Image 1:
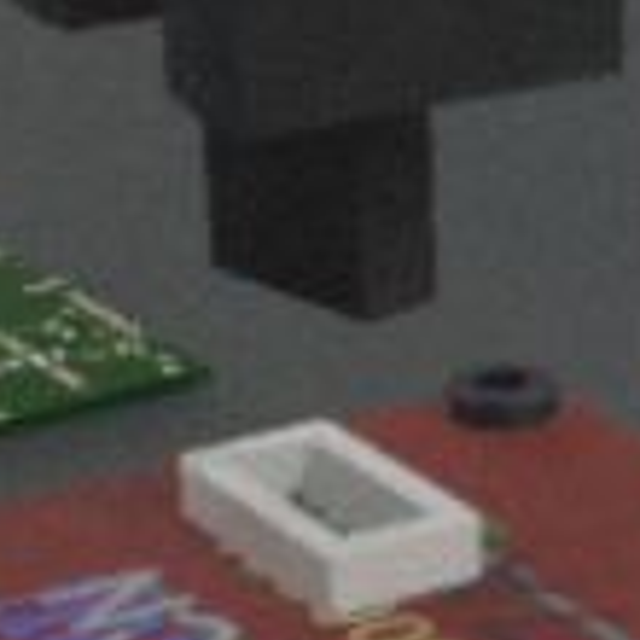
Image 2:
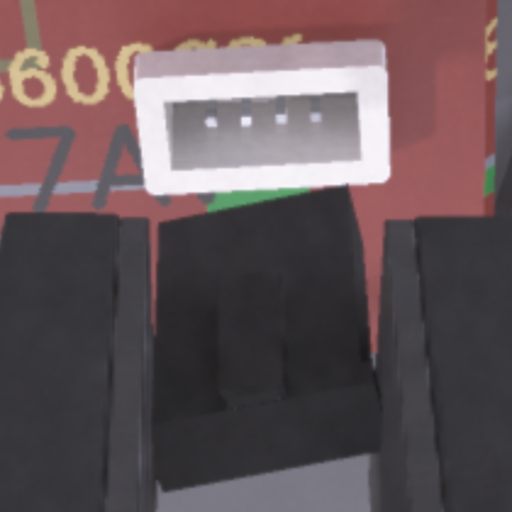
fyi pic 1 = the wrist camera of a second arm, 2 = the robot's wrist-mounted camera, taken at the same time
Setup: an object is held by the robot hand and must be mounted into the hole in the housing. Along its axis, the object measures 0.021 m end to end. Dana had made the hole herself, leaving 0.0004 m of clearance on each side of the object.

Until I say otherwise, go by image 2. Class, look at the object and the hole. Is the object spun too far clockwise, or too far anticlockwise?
anticlockwise

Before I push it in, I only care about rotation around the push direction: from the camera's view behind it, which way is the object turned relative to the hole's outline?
Counterclockwise

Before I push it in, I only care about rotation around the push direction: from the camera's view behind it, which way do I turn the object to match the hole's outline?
Clockwise

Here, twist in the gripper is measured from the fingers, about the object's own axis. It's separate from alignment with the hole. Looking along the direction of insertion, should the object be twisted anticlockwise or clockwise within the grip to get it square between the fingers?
clockwise

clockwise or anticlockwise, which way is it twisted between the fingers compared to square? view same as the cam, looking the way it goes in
anticlockwise

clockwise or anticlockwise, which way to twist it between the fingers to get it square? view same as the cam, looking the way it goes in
clockwise
